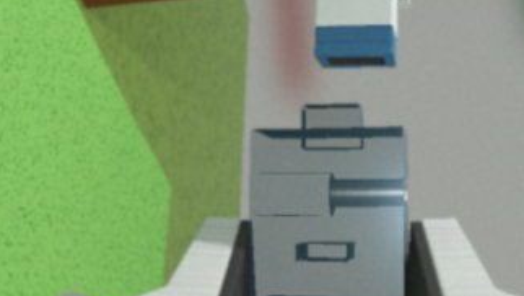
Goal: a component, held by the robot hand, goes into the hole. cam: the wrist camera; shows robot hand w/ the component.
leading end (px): [332, 106]
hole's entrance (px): [356, 61]
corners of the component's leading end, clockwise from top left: [302, 104], [358, 102], [362, 107], [308, 109]
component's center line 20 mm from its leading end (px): [332, 208]
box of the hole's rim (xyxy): [325, 56, 386, 65]
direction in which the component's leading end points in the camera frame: [0.01, -0.97, 0.22]
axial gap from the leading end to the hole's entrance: 12 mm
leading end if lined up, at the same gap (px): [354, 116]
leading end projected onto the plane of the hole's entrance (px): [334, 46]
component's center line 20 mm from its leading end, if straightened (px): [328, 208]
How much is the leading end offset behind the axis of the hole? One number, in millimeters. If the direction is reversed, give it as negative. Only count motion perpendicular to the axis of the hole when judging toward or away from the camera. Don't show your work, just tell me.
-10
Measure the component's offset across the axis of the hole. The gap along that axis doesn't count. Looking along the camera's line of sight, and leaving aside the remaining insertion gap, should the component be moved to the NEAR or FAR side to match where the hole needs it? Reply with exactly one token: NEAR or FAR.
FAR
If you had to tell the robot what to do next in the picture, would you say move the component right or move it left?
I'd say move it right.
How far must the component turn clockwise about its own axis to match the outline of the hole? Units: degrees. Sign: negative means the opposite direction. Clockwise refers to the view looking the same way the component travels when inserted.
+1
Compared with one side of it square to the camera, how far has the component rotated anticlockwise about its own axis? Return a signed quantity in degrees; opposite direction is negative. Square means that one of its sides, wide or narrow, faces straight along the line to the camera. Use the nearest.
+10
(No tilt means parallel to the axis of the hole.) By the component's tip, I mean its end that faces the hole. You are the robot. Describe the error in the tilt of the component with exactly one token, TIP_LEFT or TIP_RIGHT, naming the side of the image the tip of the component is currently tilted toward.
TIP_LEFT
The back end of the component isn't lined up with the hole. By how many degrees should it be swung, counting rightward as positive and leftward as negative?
-2°
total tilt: 3 deg
